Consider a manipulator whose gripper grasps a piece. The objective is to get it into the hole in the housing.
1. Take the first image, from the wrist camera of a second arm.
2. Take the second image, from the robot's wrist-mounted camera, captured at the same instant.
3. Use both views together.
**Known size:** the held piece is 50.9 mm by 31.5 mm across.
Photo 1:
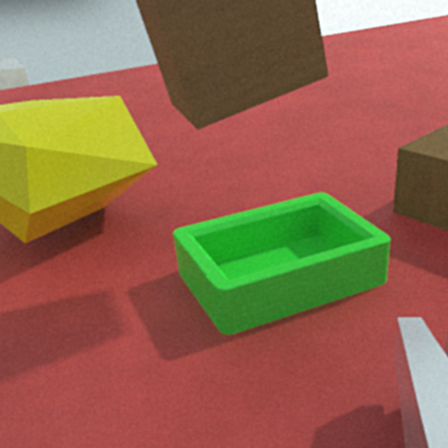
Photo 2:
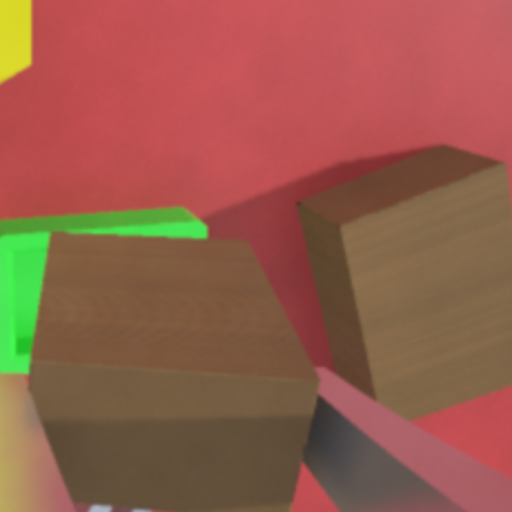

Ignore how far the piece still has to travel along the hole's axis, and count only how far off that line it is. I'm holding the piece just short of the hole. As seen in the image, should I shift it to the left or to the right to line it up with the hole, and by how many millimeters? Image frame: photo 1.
To the right, 9 mm
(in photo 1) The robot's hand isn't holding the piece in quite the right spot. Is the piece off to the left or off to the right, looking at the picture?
It's off to the left.
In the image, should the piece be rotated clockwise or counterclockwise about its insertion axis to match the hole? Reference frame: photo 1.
counterclockwise
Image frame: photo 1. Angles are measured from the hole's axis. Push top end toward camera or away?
away
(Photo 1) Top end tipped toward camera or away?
toward
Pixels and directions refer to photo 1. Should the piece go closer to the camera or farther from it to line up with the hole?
Closer
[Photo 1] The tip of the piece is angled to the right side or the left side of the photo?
It is angled to the right side.
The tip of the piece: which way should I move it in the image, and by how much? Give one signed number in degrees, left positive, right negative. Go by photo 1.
11°
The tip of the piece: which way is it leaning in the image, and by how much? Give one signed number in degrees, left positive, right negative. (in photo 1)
-11°
